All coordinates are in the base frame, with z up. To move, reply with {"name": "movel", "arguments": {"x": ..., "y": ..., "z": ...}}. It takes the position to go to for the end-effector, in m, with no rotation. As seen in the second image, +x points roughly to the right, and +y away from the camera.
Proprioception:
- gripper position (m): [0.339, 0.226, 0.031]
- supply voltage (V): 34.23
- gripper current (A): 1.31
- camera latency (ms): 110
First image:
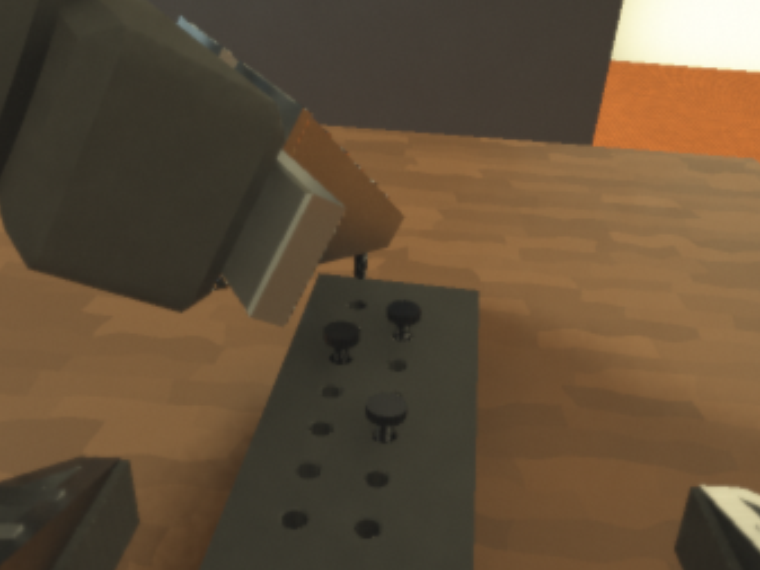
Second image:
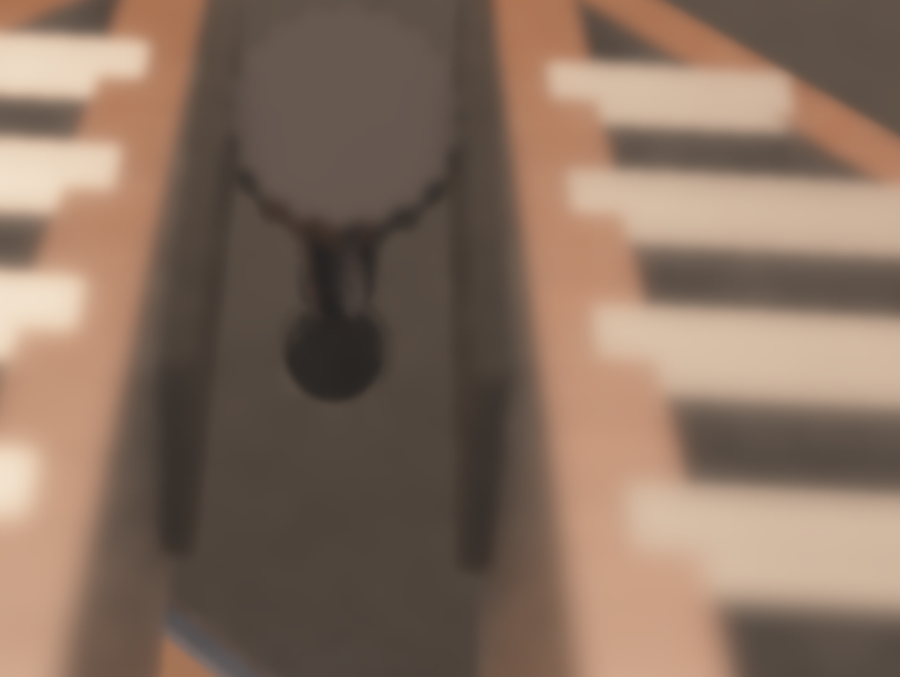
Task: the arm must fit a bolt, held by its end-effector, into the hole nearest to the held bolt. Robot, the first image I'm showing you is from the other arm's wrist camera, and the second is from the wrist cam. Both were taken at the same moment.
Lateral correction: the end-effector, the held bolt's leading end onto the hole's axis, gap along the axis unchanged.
{"name": "movel", "arguments": {"x": 0.339, "y": 0.226, "z": 0.031}}
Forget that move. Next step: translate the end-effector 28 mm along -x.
{"name": "movel", "arguments": {"x": 0.311, "y": 0.226, "z": 0.031}}
